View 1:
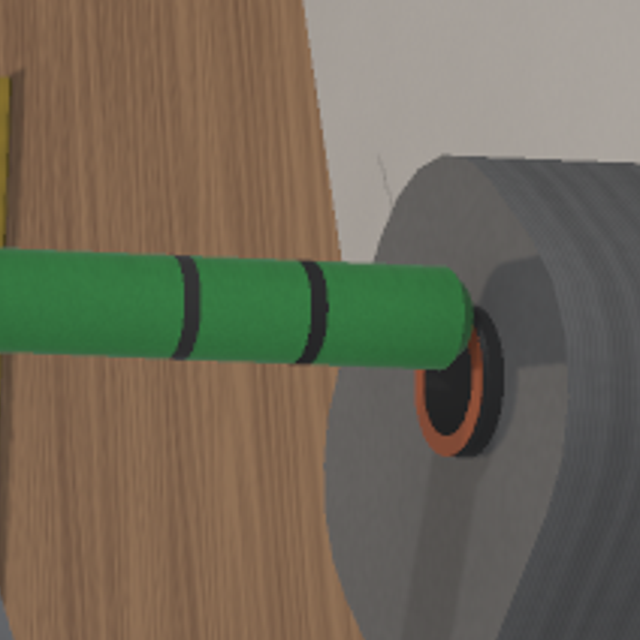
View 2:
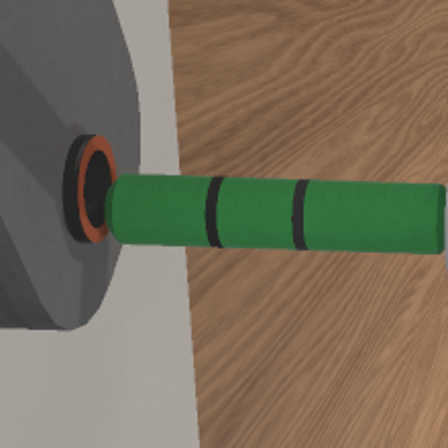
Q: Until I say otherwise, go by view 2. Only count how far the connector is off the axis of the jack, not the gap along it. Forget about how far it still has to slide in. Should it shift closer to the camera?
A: Yes
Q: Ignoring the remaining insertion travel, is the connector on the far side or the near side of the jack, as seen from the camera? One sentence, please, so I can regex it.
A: It is on the far side.
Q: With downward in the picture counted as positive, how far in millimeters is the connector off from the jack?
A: +2 mm
